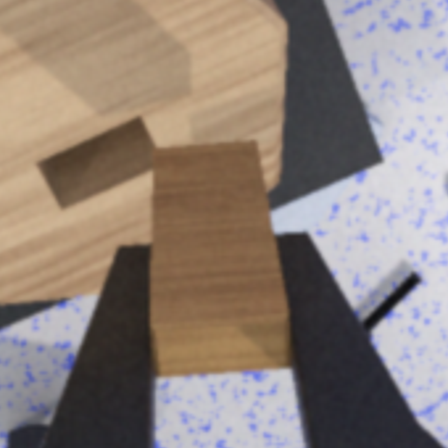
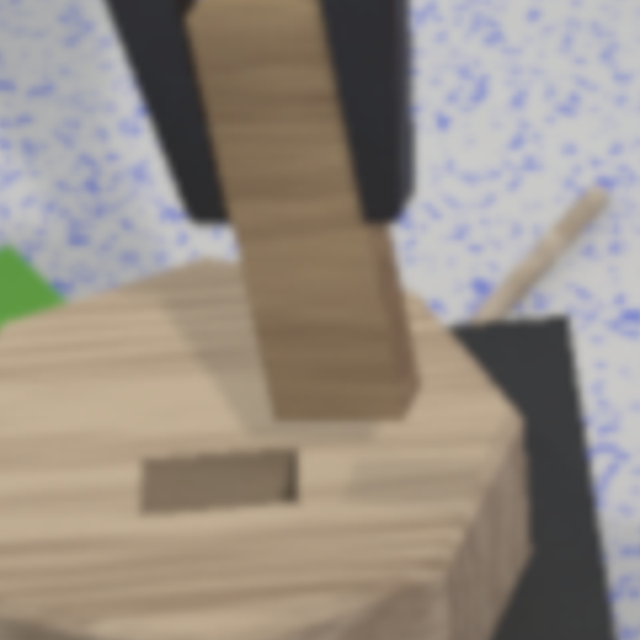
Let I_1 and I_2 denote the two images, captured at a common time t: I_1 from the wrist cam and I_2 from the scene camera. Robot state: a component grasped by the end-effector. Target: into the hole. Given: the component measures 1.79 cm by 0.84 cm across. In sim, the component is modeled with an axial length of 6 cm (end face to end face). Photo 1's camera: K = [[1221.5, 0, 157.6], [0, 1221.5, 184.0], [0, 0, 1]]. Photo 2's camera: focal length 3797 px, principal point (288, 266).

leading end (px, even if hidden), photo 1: (206, 164)
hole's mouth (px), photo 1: (100, 163)
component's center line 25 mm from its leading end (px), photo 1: (211, 229)
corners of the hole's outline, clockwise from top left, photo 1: (34, 162), (140, 115), (165, 164), (61, 210)
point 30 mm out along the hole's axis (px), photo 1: (120, 255)
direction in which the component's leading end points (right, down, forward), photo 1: [0.00, -0.42, 0.91]
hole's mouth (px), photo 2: (219, 480)
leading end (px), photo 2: (348, 407)
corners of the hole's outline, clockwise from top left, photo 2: (140, 459), (297, 446), (300, 502), (140, 516)
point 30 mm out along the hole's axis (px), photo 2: (197, 303)
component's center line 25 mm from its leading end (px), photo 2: (314, 240)
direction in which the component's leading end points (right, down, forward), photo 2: [0.18, 0.87, 0.46]
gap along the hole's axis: 12 mm
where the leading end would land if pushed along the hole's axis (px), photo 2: (355, 478)
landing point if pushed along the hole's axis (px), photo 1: (194, 131)

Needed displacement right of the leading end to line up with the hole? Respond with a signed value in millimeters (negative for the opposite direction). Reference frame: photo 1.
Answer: -18

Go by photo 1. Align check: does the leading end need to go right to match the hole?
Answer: no

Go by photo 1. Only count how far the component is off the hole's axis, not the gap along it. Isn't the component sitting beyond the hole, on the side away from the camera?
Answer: No

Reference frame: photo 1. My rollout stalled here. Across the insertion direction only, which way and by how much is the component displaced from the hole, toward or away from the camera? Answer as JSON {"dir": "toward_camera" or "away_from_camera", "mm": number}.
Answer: {"dir": "toward_camera", "mm": 1}

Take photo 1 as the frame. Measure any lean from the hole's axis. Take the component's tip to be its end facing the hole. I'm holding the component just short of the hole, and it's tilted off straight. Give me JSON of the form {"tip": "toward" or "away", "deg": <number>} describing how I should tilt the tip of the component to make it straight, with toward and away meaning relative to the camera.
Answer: {"tip": "toward", "deg": 8.3}

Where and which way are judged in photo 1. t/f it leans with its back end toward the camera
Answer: true

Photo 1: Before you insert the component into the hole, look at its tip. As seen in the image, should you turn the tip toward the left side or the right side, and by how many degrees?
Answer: The left side, 6.9 degrees

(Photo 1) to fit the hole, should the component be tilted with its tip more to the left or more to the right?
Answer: left

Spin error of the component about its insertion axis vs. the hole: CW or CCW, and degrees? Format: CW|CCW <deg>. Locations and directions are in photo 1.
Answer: CW 18.3

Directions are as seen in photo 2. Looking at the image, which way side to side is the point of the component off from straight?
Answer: Right

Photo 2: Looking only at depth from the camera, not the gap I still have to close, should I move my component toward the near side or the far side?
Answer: Toward the far side.

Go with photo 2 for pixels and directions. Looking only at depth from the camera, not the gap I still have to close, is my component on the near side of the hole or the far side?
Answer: It's on the near side.
